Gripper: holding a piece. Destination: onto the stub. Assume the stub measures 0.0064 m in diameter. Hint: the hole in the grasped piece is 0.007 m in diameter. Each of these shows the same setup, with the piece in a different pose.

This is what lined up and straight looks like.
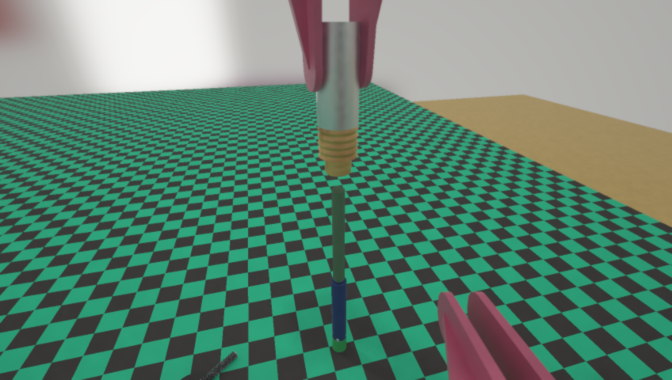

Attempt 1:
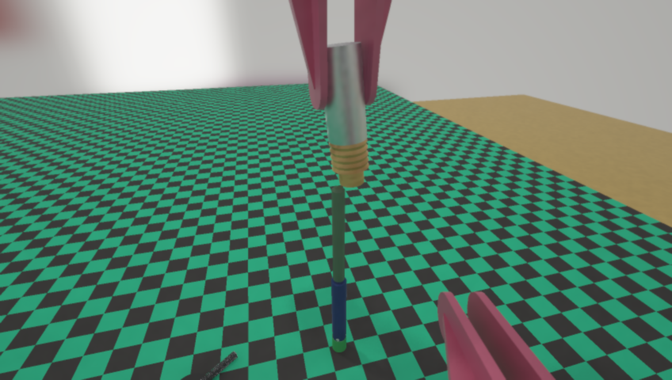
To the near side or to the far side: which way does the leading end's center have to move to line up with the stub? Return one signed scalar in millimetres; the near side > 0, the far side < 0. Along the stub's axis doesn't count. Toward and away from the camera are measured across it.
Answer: 4

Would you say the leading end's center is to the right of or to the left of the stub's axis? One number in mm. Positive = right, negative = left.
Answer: 6

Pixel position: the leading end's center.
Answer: (351, 182)

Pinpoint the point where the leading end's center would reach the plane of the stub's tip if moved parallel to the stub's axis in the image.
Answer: (351, 183)

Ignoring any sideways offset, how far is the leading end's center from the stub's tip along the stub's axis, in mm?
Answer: 1 mm

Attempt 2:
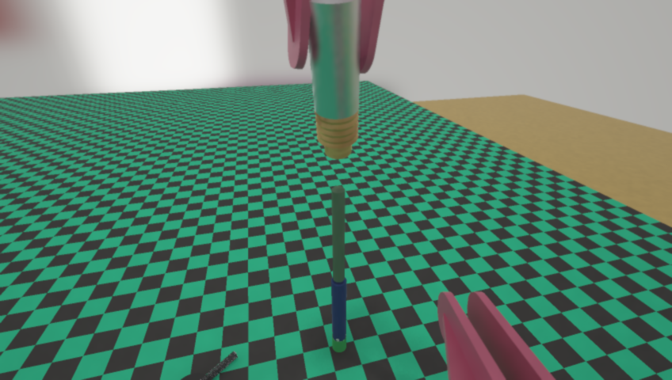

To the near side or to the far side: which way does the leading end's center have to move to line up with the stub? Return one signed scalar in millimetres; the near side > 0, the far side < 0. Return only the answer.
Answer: 0

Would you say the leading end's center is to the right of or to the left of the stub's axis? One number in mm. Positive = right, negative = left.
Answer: 0

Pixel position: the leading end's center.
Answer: (338, 151)

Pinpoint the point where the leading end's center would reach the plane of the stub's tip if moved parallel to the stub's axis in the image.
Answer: (338, 187)

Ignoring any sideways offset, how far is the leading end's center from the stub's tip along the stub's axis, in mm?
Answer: 18 mm

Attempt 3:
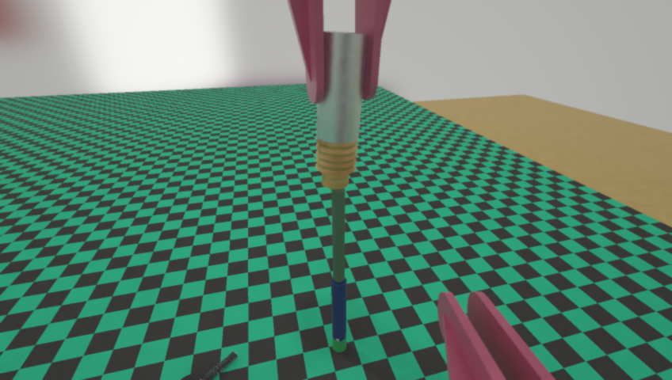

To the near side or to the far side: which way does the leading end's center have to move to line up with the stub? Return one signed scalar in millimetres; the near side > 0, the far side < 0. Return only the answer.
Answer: -6

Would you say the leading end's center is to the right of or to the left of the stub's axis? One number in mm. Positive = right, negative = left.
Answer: -2

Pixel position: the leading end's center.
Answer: (334, 183)

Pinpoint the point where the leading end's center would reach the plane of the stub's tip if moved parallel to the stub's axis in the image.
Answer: (335, 193)

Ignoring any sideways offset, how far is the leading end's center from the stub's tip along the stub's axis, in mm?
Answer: 5 mm

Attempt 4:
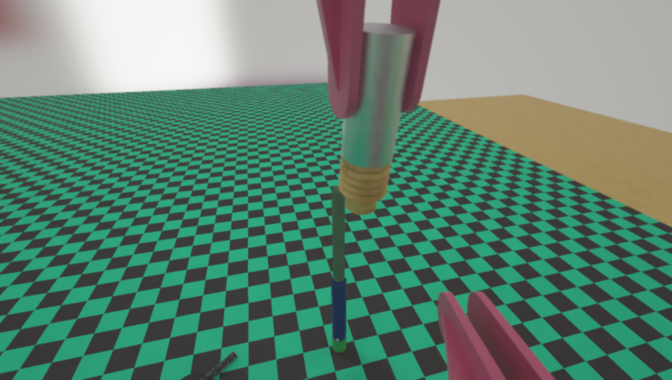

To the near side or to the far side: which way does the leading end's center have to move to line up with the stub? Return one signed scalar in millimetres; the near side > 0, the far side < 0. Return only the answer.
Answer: -28

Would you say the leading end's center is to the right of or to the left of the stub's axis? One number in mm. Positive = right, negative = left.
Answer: 9

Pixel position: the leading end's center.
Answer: (360, 205)

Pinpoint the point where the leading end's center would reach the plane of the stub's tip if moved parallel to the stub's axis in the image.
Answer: (360, 221)

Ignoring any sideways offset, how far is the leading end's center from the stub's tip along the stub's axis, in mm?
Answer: 7 mm

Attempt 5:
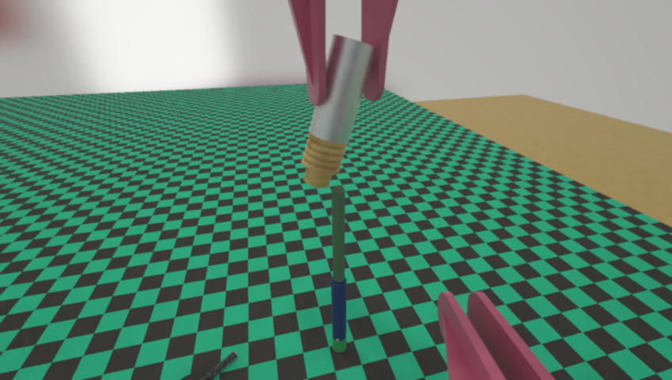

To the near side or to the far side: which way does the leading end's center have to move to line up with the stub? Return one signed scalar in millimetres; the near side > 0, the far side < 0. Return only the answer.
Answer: -3

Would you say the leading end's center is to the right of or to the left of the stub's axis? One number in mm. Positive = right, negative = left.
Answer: -10

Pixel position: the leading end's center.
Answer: (316, 182)

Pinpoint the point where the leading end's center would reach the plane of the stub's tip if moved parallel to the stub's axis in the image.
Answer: (316, 190)

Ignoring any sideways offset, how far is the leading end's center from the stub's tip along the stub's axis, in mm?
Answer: 4 mm

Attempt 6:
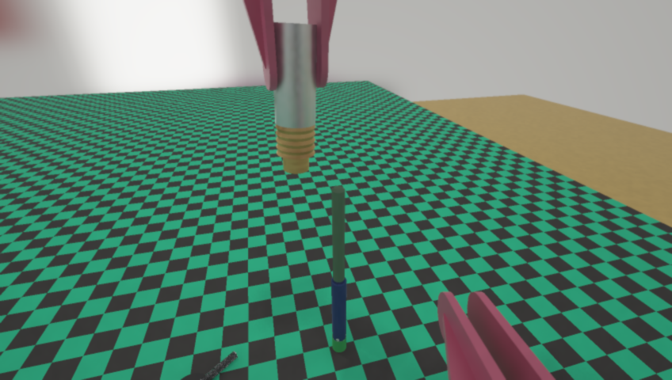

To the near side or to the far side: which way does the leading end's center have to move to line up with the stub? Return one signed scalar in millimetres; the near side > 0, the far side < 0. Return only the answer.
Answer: 5

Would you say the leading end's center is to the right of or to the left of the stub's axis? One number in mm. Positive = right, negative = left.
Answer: -19

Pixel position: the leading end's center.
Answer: (296, 169)

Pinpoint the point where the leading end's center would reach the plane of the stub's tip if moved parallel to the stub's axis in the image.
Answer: (297, 183)

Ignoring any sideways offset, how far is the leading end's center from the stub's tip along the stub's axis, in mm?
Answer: 8 mm

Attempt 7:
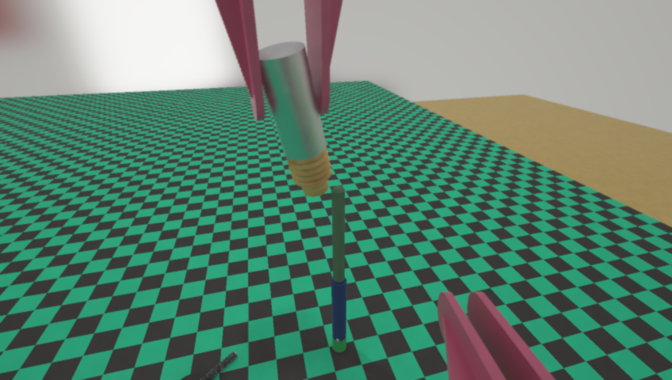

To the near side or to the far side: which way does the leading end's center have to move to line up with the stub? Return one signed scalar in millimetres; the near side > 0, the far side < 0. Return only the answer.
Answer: -4

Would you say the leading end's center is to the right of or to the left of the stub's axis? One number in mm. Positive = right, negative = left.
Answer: -10

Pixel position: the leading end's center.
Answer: (315, 188)

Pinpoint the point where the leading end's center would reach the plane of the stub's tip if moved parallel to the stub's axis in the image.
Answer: (316, 192)

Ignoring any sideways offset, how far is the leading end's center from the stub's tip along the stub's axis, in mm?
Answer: 2 mm
